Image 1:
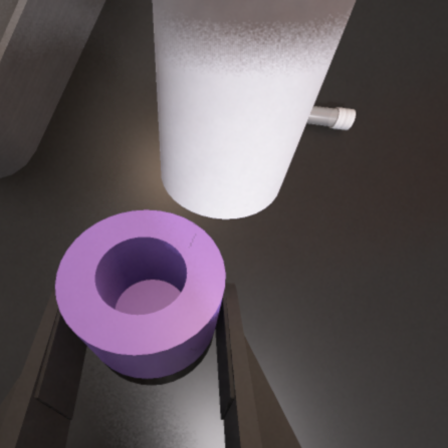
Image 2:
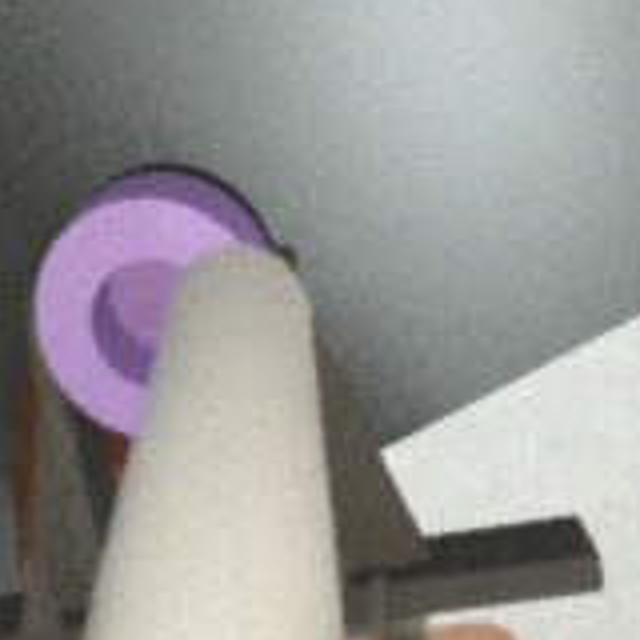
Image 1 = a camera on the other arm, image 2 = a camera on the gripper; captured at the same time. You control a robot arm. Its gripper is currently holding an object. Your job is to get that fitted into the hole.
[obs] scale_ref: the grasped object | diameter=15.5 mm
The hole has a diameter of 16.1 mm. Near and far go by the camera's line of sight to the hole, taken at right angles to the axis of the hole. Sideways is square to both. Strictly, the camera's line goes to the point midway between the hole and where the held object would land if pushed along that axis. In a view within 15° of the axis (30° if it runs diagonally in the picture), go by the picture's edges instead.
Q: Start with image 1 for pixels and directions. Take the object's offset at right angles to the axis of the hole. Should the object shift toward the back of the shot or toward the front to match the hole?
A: Toward the front
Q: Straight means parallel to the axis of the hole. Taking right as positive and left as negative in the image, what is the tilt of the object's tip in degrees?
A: -2.0°
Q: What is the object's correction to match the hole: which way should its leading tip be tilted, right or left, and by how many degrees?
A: Right, 2.0 degrees
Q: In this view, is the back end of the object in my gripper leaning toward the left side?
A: No
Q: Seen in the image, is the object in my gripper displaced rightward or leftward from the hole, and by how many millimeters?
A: Rightward, 13 mm
